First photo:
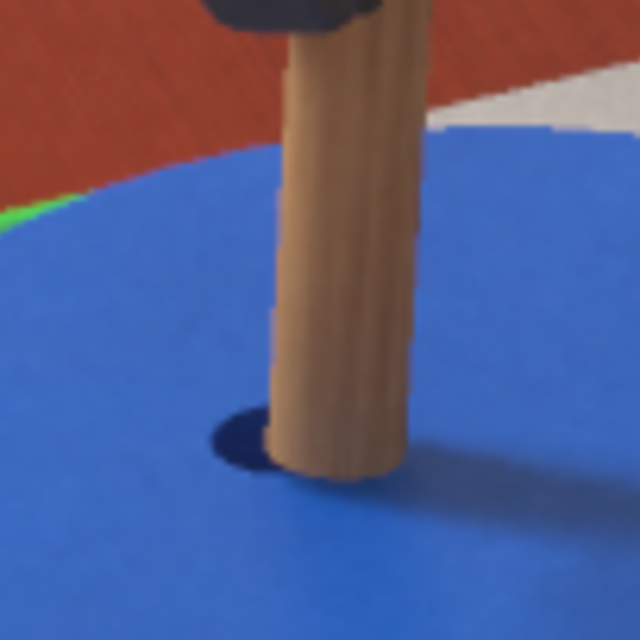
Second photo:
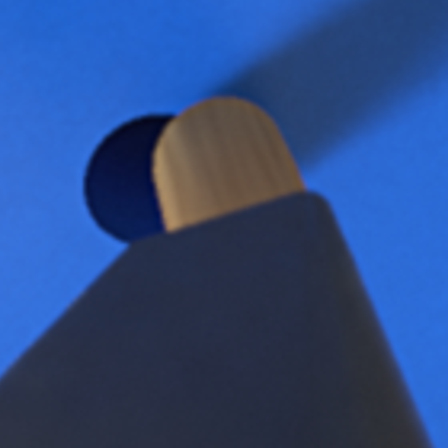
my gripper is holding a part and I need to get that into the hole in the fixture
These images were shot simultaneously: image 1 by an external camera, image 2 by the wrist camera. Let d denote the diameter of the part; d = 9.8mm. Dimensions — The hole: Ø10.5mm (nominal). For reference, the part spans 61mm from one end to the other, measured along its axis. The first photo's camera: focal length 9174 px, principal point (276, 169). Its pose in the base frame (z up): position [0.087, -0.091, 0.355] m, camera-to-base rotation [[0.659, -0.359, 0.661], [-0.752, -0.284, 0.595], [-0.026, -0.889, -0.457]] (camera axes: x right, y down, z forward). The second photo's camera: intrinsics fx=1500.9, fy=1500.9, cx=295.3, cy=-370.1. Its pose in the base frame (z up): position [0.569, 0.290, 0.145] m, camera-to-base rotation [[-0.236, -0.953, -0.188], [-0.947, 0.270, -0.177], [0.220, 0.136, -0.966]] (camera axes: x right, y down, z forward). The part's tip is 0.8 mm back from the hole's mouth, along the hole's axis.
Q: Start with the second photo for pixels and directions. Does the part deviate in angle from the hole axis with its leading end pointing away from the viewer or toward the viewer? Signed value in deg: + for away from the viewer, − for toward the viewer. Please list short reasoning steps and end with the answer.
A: If it were straight, the part would be seen about 29° from end-on
It's seen about 22° from end-on
Its back end leans 29 - 22 = 7° toward the viewer, so its leading end points away from the viewer
So: 7
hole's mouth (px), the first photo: (283, 439)
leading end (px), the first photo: (336, 451)
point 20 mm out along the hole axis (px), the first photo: (276, 189)
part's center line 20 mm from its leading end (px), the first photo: (351, 188)
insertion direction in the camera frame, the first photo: [0.03, 0.89, 0.46]
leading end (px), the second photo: (220, 162)
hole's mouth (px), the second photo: (153, 180)
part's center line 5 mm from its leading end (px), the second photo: (229, 188)
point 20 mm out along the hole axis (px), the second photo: (195, 340)
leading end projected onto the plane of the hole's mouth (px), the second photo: (218, 158)
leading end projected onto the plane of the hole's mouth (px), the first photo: (336, 460)
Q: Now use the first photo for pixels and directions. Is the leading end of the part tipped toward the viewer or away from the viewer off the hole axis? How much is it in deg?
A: 6° toward
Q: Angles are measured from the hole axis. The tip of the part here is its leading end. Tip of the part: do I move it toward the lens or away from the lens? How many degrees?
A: Away from the lens, 6°
